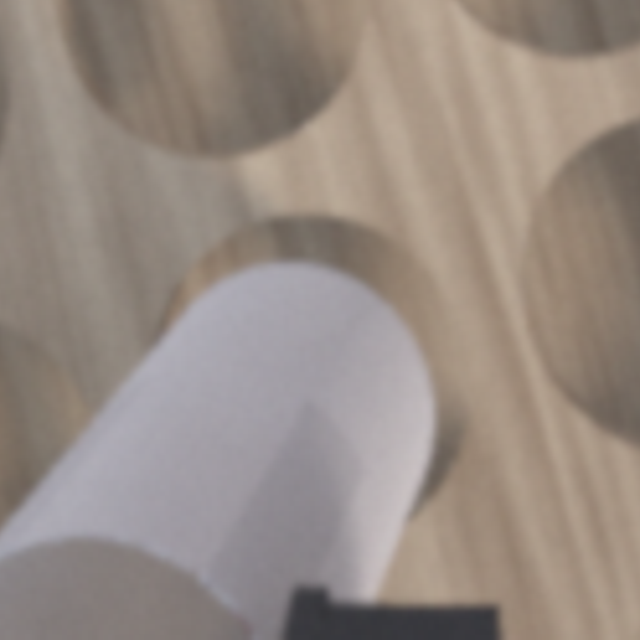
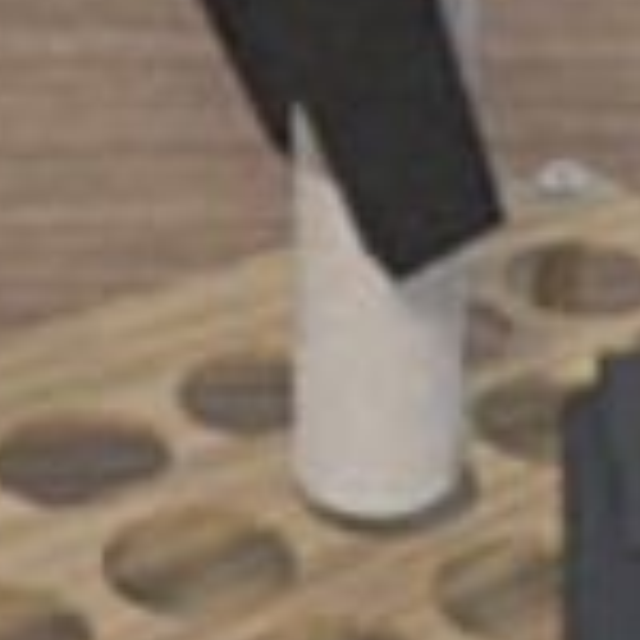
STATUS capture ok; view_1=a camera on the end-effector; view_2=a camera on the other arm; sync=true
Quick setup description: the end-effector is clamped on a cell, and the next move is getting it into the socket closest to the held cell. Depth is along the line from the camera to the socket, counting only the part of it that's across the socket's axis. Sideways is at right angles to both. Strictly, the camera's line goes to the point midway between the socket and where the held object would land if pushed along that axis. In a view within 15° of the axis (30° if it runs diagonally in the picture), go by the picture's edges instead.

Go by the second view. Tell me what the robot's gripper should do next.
Shift the cell 1.1 mm right. Then slide it straight in.
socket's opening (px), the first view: (309, 382)
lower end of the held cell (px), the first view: (293, 409)
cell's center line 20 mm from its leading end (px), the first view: (180, 598)
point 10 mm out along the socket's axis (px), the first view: (262, 462)
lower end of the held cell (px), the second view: (376, 473)
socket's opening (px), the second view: (388, 485)
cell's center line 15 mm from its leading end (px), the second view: (378, 325)
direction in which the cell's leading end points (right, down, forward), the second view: [-0.04, 0.88, 0.46]
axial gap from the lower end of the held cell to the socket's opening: 1.2 mm
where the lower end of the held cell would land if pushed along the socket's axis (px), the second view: (376, 484)
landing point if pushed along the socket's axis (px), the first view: (298, 400)
